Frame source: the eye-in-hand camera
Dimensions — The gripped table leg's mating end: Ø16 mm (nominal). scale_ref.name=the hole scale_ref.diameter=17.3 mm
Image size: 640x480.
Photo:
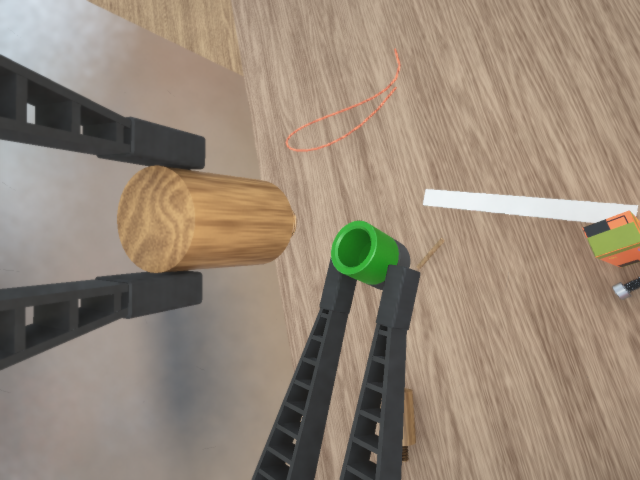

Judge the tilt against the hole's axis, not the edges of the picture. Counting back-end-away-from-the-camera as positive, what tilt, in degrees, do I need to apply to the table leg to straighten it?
22 degrees
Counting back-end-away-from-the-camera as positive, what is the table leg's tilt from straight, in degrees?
-22 degrees
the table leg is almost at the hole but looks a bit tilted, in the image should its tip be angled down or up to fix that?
its tip should be angled down.
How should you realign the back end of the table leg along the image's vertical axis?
Tilt it up
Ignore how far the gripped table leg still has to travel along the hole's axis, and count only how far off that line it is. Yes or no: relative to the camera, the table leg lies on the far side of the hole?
Yes
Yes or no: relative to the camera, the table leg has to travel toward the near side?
Yes
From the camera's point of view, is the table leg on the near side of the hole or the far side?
The far side.
